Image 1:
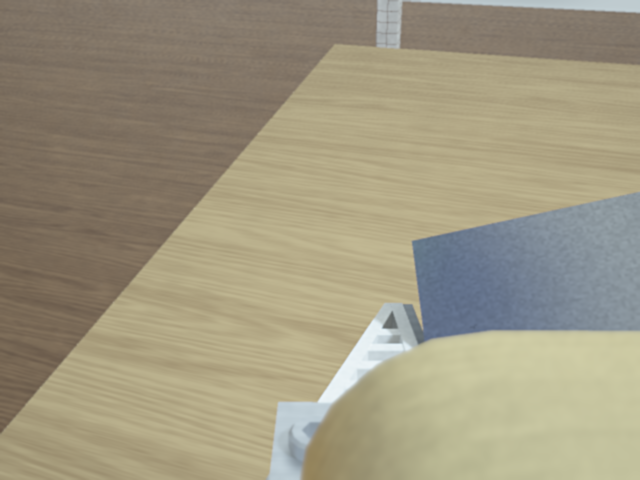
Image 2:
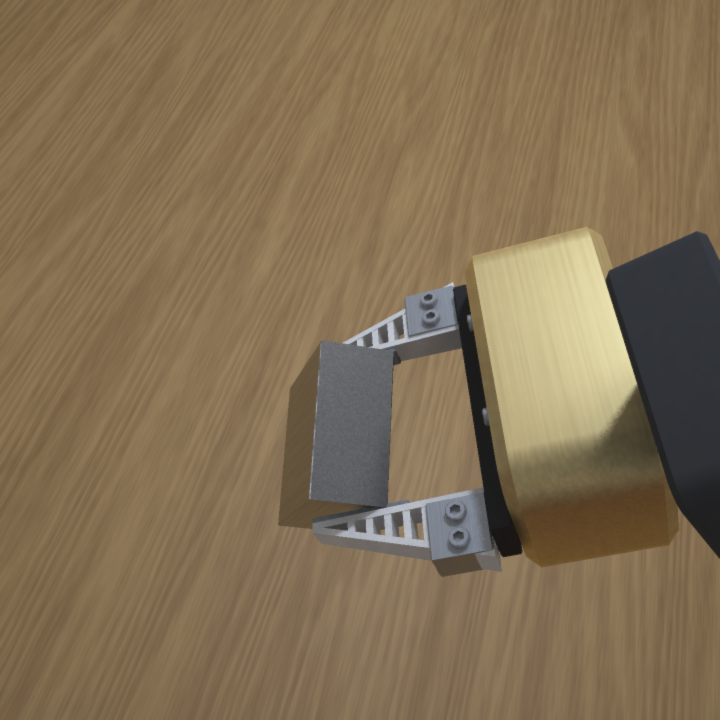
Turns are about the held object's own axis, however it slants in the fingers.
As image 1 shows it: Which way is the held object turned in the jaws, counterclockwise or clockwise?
counterclockwise
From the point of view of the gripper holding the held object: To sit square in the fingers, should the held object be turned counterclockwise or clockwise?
clockwise
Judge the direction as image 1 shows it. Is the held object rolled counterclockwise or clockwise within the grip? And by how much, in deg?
counterclockwise, 20°
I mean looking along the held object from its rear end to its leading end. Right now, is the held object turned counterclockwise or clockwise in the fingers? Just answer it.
counterclockwise
